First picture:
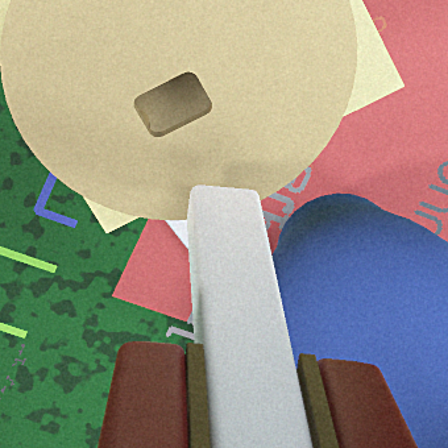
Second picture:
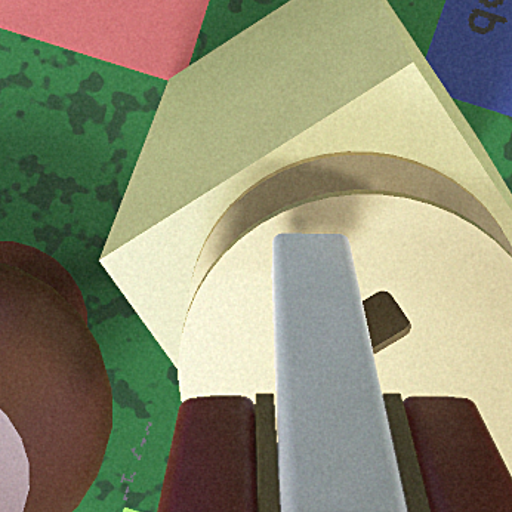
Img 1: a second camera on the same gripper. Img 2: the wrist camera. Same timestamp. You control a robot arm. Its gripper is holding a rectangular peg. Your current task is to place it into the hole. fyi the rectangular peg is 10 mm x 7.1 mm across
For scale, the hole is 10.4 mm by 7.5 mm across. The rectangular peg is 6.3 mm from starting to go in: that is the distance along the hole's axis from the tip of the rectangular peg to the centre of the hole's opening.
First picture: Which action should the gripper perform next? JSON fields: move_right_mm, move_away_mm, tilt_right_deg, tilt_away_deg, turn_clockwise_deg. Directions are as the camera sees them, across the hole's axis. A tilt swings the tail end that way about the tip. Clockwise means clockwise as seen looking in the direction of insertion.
{"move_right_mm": -5.1, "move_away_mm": -14.3, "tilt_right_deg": 1, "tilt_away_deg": 0, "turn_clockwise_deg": -34}
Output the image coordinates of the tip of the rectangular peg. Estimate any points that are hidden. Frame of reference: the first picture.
[222, 209]
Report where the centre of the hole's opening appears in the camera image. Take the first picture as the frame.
[173, 105]
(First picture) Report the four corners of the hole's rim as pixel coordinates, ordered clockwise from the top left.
[129, 100], [192, 68], [215, 109], [154, 140]
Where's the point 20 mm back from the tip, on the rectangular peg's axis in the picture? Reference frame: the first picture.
[234, 297]
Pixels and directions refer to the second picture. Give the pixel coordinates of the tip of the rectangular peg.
[310, 259]
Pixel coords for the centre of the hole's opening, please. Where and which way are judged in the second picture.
[368, 327]
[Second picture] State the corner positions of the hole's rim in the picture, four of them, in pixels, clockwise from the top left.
[322, 325], [386, 286], [415, 329], [351, 367]
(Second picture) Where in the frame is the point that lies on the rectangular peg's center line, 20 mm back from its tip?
[320, 340]
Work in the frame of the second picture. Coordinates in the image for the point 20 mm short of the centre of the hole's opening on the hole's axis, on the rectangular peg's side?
[384, 415]
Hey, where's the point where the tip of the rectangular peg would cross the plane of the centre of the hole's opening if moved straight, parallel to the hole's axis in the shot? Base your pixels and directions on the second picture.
[309, 238]
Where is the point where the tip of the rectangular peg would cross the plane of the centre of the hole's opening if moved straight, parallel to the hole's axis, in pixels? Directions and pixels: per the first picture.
[218, 186]
